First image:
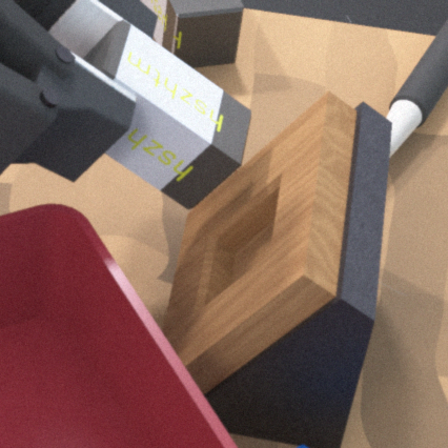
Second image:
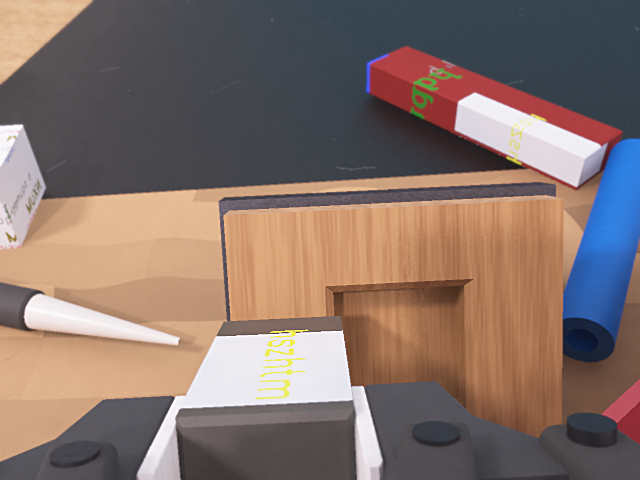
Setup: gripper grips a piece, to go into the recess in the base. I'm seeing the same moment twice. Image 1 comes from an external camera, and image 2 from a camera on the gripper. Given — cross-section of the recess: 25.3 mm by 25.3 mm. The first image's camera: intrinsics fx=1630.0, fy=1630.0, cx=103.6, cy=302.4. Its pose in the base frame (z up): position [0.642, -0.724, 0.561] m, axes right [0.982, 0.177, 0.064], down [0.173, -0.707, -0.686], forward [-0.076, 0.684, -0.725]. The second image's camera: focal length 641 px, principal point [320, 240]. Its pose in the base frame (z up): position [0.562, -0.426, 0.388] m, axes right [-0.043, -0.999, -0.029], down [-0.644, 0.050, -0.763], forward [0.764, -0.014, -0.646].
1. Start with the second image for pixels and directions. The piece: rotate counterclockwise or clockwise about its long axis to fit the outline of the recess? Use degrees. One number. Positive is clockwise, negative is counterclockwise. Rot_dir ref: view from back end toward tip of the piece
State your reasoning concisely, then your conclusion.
Across its tip, its midline runs from [233, 375] to [337, 370]
Matched to the recess, that would run from [233, 375] to [337, 370]
So it's rolled about 0°
Answer: 0
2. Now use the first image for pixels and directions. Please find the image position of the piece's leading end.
[222, 162]
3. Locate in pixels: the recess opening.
[237, 244]
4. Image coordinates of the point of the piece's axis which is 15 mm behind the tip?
[174, 128]
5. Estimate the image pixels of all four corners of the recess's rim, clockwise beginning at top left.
[212, 235], [277, 180], [265, 253], [198, 307]
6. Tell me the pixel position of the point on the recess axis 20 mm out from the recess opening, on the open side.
[171, 199]
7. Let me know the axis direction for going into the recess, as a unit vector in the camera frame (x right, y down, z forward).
[0.80, 0.51, 0.32]
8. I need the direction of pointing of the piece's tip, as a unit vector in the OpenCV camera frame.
[0.80, 0.51, 0.30]
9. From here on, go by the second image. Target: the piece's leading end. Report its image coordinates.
[285, 372]
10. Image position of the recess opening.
[401, 354]
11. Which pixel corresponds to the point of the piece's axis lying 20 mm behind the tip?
[279, 420]
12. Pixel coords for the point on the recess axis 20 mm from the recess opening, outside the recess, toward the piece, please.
[419, 394]
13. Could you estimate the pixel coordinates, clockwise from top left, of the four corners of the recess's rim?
[333, 294], [466, 287], [467, 413], [339, 420]
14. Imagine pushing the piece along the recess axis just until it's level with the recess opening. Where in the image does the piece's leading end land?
[287, 356]
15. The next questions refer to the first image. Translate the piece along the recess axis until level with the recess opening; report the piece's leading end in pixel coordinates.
[250, 181]
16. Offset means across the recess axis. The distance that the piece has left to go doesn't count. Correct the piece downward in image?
Yes
